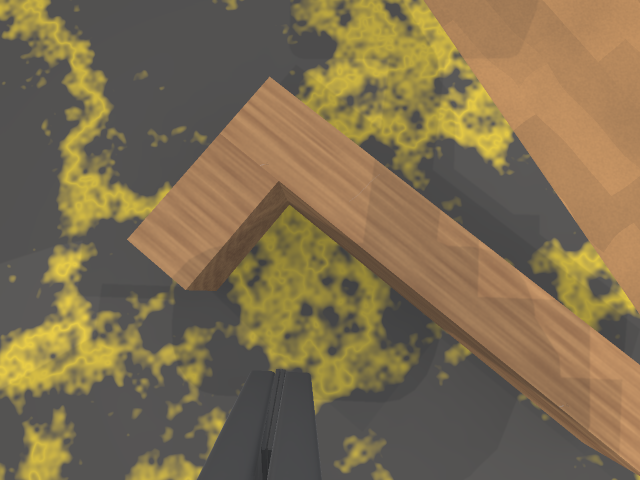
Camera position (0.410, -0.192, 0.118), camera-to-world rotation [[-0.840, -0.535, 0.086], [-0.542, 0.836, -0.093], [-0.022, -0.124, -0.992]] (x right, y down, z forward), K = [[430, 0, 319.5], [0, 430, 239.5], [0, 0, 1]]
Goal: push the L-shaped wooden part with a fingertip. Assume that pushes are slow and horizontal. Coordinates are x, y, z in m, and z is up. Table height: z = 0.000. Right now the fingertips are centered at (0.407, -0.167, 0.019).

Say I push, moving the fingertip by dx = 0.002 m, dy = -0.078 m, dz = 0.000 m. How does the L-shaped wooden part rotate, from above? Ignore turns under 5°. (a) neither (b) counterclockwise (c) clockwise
c
